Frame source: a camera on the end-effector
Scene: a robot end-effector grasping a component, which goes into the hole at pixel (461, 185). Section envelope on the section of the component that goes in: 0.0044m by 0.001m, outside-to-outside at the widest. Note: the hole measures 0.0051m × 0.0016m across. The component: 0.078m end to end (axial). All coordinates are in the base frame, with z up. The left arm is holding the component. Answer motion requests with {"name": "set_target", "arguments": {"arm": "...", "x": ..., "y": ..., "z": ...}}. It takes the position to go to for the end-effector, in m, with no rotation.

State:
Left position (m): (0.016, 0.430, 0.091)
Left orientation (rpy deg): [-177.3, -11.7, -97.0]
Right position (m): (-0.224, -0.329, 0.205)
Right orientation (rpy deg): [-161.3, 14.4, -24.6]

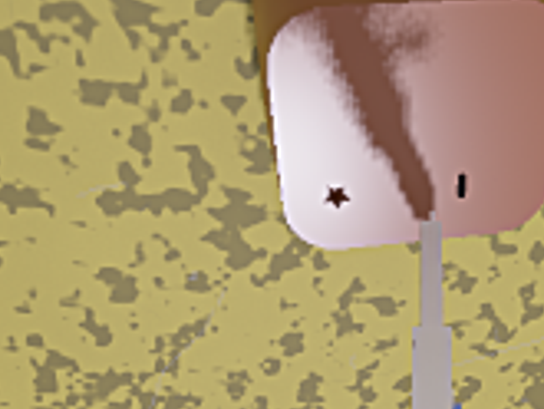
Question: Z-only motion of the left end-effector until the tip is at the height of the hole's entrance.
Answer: {"name": "set_target", "arguments": {"arm": "left", "x": 0.016, "y": 0.430, "z": 0.090}}

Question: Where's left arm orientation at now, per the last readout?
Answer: [-177.3, -11.7, -97.0]
